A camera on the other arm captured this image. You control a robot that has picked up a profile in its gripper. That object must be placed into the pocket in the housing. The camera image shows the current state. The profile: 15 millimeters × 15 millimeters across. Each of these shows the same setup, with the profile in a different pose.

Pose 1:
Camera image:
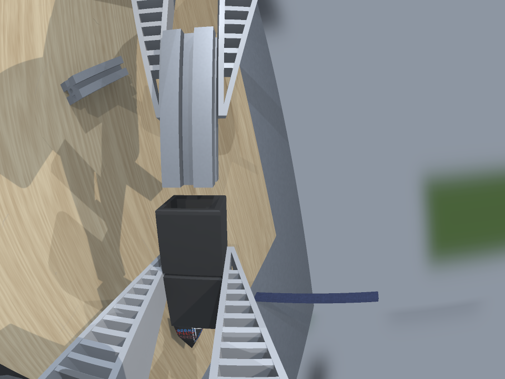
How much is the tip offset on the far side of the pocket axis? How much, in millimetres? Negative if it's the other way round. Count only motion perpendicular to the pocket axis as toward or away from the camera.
-0.1
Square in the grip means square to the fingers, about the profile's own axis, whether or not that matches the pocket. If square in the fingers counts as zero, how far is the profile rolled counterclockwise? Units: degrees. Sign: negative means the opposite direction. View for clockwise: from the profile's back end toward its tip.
-9
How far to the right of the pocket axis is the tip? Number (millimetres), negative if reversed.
-0.1
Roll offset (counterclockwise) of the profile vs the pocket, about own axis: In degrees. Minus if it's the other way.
0
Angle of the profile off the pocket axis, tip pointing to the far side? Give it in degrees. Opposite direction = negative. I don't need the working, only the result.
0
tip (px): (192, 183)
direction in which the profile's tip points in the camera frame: [0.00, 0.98, 0.20]

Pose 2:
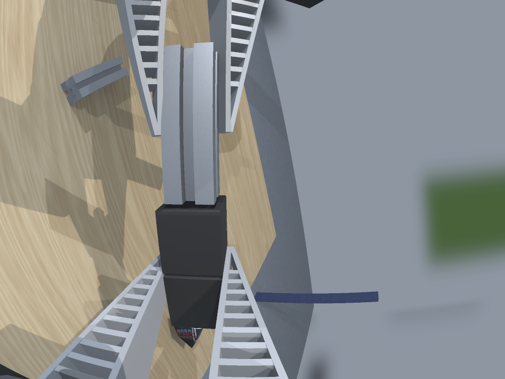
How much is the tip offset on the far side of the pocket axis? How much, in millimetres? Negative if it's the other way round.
0.1
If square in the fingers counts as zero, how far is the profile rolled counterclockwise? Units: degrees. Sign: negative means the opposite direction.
-30
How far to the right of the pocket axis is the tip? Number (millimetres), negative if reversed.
0.2
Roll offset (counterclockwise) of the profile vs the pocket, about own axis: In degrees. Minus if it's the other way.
0
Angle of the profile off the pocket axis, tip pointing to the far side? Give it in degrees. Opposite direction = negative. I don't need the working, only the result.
0
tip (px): (193, 198)
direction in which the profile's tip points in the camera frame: [0.00, 0.98, 0.21]

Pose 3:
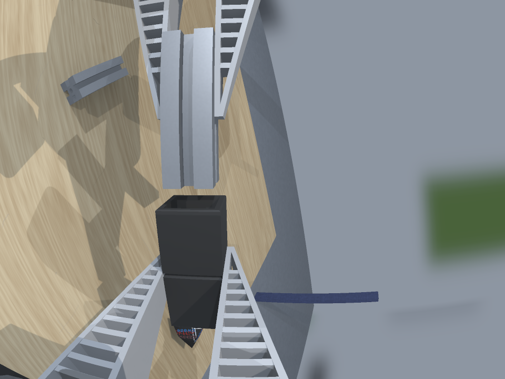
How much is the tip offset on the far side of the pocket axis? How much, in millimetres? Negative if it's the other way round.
0.0
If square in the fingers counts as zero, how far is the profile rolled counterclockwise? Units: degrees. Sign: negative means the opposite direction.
0
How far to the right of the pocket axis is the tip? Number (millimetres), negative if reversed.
0.0
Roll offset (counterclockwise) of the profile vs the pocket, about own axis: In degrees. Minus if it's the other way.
0
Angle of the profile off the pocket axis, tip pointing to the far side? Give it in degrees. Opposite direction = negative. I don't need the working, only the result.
0
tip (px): (192, 184)
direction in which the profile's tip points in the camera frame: [0.00, 0.98, 0.21]

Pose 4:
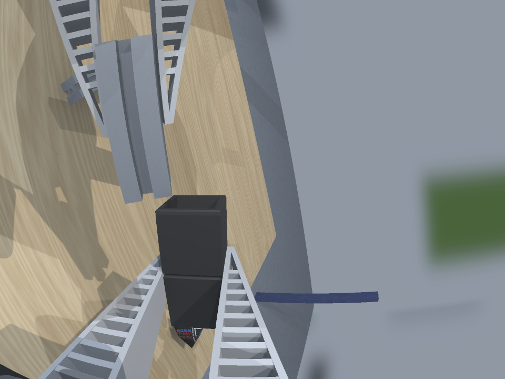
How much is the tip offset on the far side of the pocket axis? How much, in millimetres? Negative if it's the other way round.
4.7
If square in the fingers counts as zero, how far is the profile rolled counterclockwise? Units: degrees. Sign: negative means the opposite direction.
-9
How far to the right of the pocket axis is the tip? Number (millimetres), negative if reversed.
-14.2
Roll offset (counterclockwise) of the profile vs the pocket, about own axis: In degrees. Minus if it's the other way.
17
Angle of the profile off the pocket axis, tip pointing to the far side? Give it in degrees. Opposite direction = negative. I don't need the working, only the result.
17
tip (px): (149, 188)
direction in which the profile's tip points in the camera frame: [0.02, 0.87, 0.50]

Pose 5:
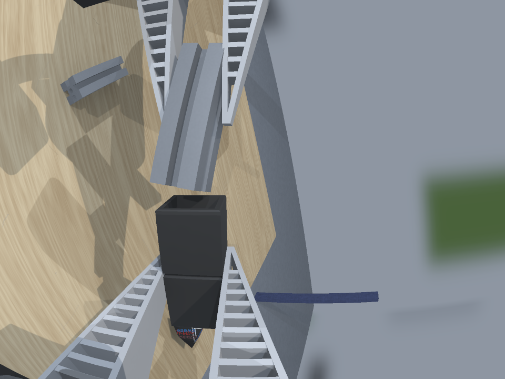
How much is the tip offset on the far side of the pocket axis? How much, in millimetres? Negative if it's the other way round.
1.0
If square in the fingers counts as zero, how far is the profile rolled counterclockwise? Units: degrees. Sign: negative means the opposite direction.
-7
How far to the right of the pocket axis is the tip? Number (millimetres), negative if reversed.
-3.7
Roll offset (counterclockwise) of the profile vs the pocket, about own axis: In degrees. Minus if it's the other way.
-11
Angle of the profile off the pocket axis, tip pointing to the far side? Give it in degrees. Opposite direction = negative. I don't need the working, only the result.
-10
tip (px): (181, 187)
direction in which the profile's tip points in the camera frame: [-0.18, 0.98, -0.01]

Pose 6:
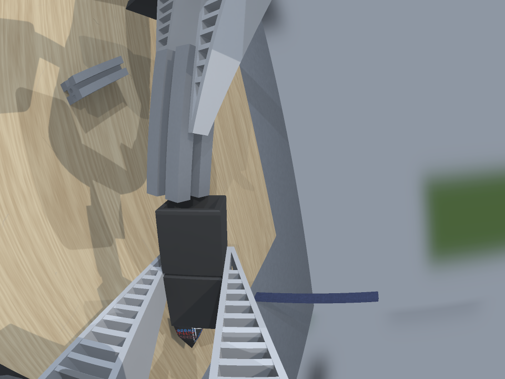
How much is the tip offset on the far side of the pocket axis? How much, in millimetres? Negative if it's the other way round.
4.9
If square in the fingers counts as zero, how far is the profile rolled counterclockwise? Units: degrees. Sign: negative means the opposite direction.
12
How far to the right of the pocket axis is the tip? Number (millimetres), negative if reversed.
-5.0
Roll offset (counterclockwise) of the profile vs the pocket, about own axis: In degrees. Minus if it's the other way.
-31
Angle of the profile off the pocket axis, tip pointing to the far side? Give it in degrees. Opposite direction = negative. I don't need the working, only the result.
1
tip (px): (178, 194)
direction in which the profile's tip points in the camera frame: [-0.09, 0.97, 0.21]

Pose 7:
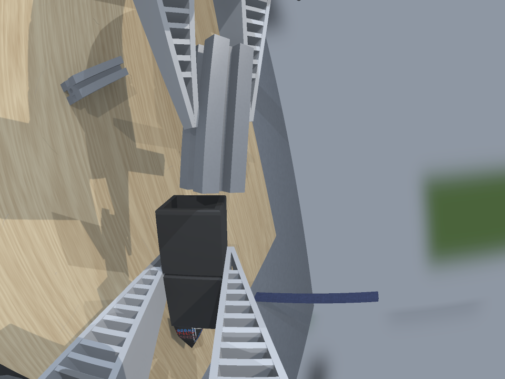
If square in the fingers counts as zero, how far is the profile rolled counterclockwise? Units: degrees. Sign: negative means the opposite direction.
1
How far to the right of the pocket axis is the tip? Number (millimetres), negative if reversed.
5.7
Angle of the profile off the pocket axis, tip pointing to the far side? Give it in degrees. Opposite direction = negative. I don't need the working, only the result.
-5
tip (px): (211, 190)
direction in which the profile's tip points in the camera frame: [-0.06, 0.99, 0.10]

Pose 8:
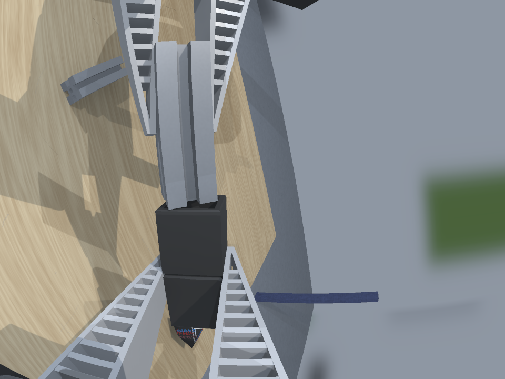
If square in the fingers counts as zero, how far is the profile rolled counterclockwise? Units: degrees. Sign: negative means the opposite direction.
-5
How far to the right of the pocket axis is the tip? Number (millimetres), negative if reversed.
-1.7
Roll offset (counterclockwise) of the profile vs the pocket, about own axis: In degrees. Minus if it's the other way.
25
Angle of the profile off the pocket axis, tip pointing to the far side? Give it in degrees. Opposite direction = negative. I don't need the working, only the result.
6
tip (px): (188, 197)
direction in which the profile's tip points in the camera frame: [0.03, 0.95, 0.31]
